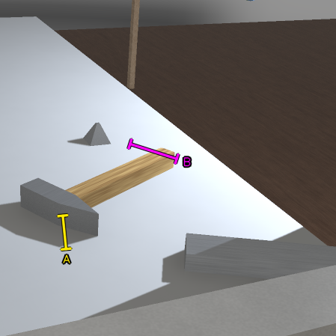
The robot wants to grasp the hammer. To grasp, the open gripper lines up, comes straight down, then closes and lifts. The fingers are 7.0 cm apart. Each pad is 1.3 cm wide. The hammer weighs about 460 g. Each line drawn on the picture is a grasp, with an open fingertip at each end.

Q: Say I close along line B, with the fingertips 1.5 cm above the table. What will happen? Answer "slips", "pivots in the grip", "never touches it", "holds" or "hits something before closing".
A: pivots in the grip
